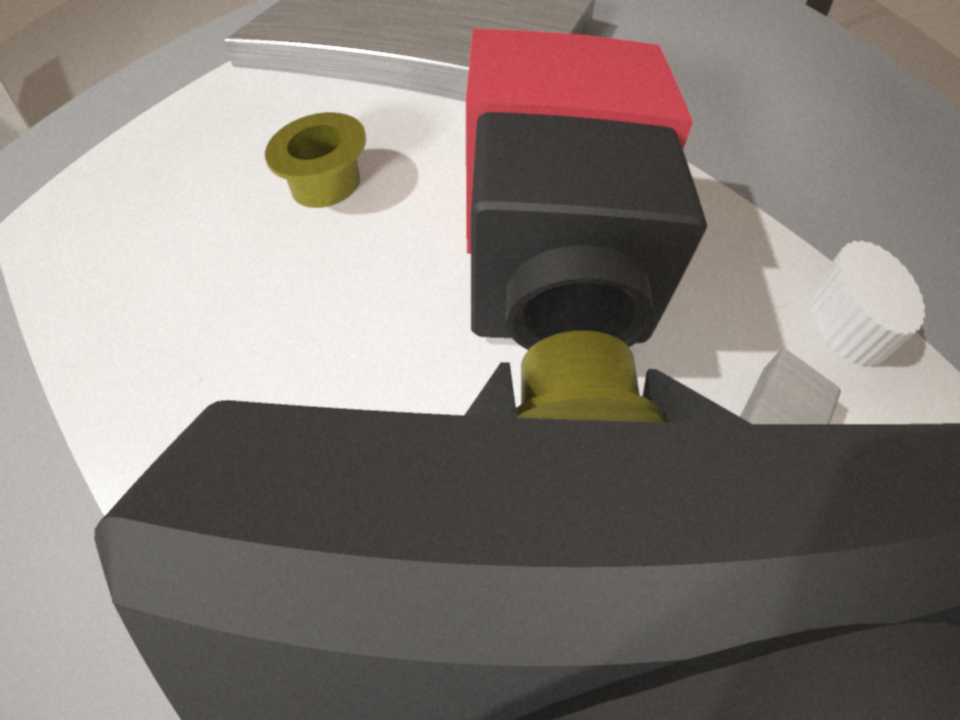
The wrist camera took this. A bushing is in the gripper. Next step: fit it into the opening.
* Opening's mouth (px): (580, 323)
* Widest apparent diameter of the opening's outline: 115 px
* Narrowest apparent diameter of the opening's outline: 62 px
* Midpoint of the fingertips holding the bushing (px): (577, 386)
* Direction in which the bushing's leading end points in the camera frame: [0.04, -0.80, 0.60]
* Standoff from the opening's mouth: 9.0 mm
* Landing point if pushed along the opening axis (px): (575, 330)
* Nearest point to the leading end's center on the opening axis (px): (583, 361)
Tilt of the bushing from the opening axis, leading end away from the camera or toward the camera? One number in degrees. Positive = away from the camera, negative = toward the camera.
7.7
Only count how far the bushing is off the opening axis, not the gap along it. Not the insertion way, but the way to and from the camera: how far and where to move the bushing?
2.5 mm closer to the camera
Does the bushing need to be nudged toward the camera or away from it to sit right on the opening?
Toward it
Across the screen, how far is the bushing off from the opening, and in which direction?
1.2 mm to the left
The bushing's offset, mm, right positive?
-1.2 mm
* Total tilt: 7.8 deg
